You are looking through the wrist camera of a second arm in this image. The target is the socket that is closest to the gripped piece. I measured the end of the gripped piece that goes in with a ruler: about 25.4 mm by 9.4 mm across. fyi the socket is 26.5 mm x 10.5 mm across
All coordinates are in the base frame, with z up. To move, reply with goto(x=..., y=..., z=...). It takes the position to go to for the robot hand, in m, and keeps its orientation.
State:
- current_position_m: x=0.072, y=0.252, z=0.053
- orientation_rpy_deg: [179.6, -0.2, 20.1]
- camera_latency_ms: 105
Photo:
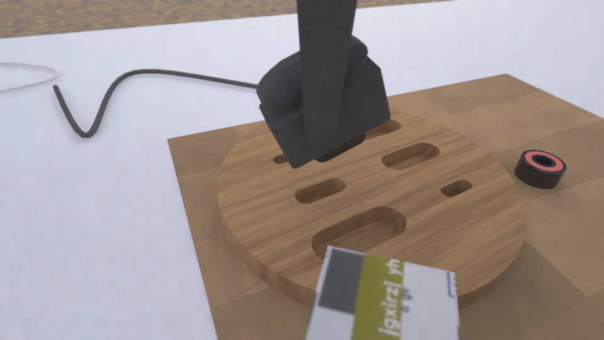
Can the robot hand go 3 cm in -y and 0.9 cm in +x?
goto(x=0.081, y=0.222, z=0.053)
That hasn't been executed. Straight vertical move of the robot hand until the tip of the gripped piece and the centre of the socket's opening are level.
goto(x=0.072, y=0.252, z=0.029)
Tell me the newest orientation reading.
[179.6, -0.2, 20.1]
